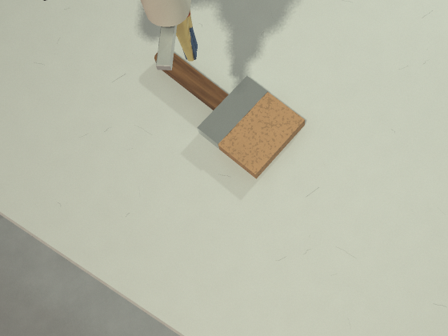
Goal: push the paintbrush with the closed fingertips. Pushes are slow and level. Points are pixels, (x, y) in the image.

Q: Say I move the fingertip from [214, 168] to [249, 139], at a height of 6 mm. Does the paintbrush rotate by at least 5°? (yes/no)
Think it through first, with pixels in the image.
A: In the image, it goes mostly right.
The center of mass is at [232, 111].
The push's line passes below the center of mass.
Pushing right, below the center of mass, turns it counterclockwise.
Answer: yes
